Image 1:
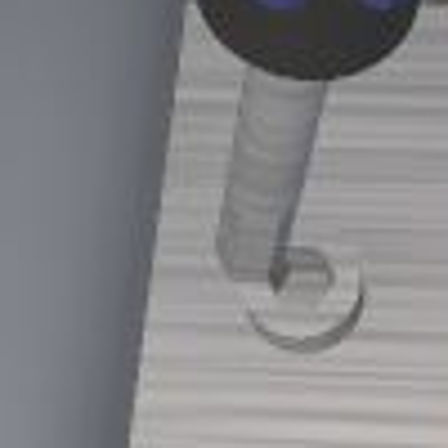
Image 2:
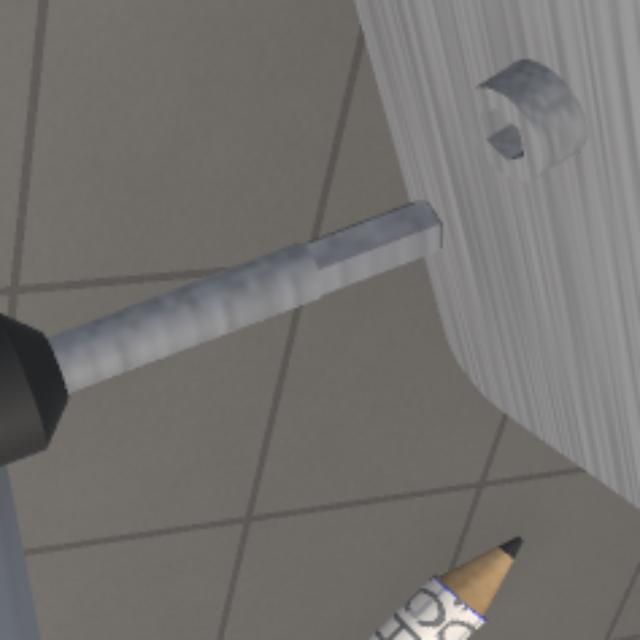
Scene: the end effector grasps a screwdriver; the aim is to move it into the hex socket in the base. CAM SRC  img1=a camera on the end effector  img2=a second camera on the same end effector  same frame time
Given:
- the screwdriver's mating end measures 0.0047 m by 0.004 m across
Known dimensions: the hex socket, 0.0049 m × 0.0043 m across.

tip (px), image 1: (249, 255)

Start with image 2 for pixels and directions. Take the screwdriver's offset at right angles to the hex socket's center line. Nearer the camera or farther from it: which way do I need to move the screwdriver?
Nearer the camera.

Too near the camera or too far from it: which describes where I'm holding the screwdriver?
Too far from it.
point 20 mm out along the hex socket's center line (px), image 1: (277, 169)
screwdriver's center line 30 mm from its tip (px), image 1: (299, 18)
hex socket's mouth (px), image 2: (502, 134)

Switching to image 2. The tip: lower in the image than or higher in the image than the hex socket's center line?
lower
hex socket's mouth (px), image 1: (300, 277)

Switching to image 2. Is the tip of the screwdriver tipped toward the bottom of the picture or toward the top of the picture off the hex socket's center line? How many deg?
down, 11.3 degrees
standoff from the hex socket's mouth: 8.0 mm
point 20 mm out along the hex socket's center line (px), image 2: (276, 275)
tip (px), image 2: (429, 224)
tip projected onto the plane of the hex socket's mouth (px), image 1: (259, 293)
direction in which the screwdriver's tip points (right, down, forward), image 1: [-0.10, 0.59, 0.80]
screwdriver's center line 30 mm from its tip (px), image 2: (64, 362)
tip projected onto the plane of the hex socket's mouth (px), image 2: (519, 168)

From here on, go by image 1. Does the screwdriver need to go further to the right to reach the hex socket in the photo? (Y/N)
Y

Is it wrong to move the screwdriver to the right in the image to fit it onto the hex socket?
No
